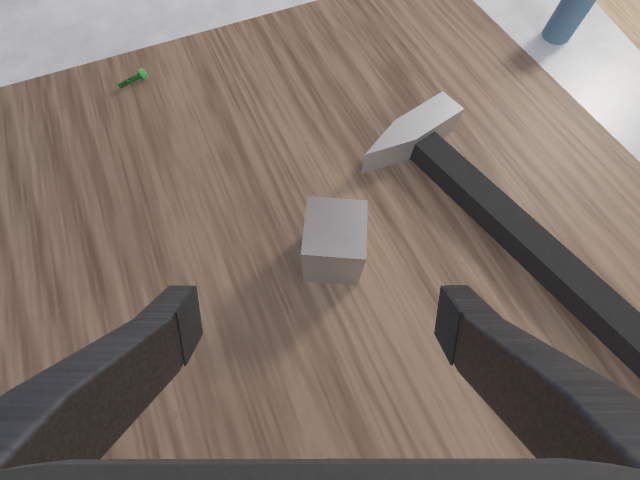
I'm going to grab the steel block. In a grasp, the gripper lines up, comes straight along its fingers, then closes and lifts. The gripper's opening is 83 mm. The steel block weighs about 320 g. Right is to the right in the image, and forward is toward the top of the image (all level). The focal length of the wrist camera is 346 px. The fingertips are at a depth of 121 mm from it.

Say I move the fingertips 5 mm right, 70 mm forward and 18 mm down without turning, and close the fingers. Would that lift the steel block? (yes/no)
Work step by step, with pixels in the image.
Open fingertips: (242, 175) and (414, 175)
Their height above the table: 54 mm
Way in: clear.
Between the pads: nothing. They close 9 mm to the side of it.
Answer: no

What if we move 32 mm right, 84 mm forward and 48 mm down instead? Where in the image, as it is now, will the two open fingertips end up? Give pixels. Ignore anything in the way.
(303, 185) and (446, 185)

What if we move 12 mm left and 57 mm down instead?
(211, 337) and (378, 336)

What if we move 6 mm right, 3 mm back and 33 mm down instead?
(236, 333) and (428, 333)

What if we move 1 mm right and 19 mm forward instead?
(211, 260) and (433, 260)
